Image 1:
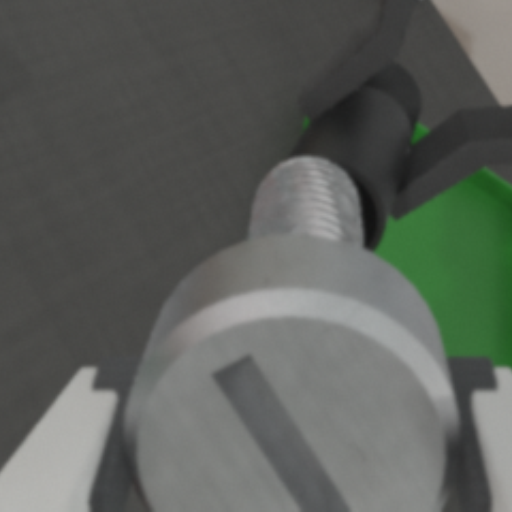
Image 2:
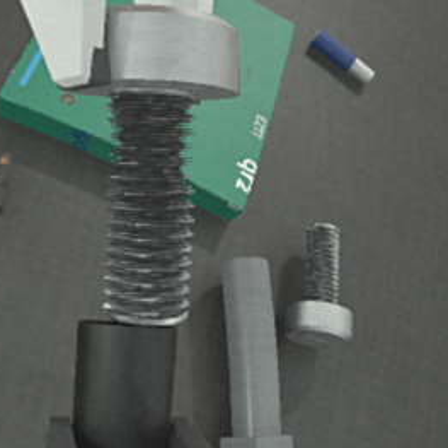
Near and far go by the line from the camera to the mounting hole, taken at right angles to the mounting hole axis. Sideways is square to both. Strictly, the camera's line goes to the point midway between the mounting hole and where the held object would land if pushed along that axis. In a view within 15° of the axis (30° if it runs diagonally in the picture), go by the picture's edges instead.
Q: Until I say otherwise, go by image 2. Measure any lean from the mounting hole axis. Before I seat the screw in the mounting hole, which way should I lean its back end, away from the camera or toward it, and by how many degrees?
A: Away from the camera, by 14 degrees.
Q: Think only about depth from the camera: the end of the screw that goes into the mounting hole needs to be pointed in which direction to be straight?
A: Toward the camera
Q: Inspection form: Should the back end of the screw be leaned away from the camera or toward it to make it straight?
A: The back end should be leaned 14° away from the camera.
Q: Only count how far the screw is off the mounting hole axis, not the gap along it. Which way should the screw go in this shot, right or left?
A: It should go left.
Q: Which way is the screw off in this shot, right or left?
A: It's off to the right.
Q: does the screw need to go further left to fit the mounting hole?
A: yes
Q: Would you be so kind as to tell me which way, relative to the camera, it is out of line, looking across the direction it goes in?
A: Away from the camera
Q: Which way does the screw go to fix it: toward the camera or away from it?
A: Toward the camera, 1.2 mm.
